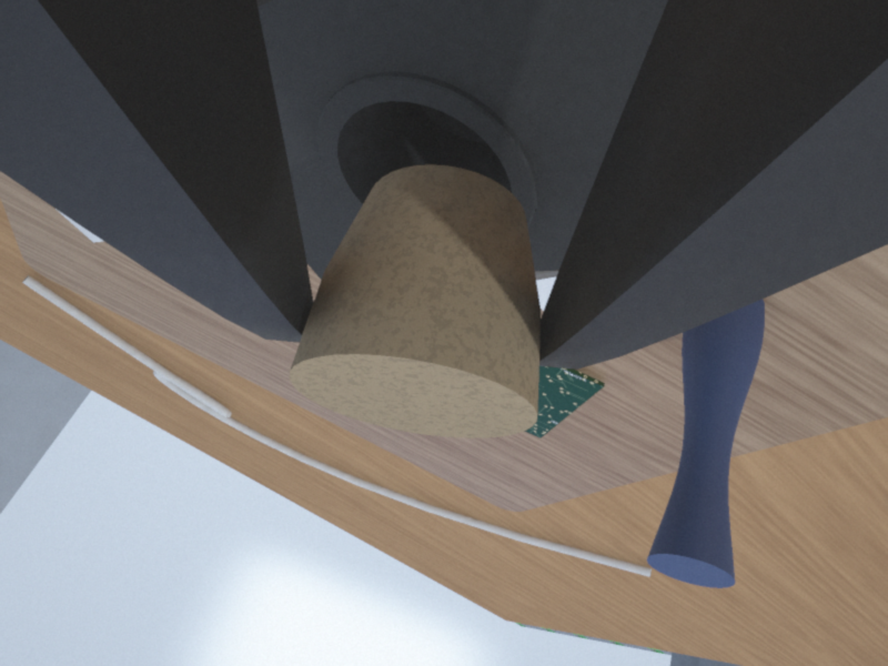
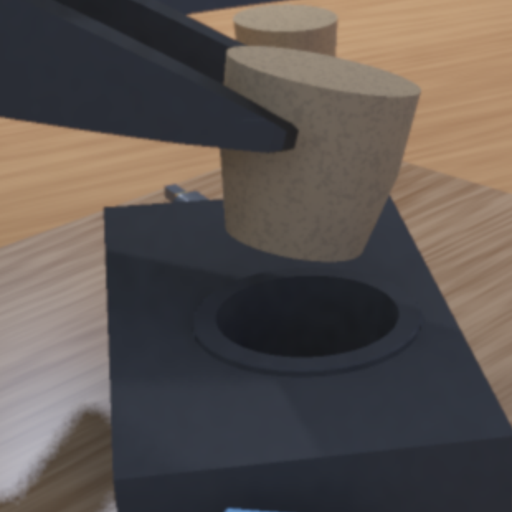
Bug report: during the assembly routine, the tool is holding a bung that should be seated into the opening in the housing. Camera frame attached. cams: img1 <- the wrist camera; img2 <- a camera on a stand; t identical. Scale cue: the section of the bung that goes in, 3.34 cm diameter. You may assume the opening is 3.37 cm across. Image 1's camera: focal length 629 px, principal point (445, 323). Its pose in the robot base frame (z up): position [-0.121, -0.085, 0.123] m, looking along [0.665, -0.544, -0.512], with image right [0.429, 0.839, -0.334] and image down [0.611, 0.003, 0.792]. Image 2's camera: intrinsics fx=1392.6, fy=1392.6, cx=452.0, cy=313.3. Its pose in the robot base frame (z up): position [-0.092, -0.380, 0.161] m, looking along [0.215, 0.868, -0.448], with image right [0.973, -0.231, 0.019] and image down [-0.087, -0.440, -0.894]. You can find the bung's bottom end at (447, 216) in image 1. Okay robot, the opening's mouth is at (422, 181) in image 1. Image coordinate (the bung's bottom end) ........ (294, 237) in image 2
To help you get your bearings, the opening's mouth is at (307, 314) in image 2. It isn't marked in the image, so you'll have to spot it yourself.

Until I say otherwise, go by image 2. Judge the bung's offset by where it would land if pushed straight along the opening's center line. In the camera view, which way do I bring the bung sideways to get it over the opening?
To the right

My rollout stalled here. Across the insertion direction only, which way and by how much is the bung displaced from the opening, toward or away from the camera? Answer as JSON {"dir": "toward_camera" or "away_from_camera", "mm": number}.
{"dir": "away_from_camera", "mm": 9.9}

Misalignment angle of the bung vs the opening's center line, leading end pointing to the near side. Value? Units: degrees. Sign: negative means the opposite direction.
7

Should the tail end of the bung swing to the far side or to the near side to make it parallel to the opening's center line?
near side

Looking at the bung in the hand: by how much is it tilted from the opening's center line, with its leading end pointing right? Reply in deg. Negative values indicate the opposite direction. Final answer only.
-12

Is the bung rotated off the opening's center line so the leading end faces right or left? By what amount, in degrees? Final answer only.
12 deg left
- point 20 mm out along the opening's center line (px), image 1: (379, 263)
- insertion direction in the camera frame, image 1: [0.33, -0.79, 0.51]
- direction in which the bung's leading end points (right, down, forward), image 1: [0.15, -0.90, 0.40]
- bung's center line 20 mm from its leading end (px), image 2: (313, 134)
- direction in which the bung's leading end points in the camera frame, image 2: [-0.21, 0.93, 0.31]
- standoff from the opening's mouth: 11.1 mm
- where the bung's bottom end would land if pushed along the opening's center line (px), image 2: (296, 291)
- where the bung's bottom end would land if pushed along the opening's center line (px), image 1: (468, 170)
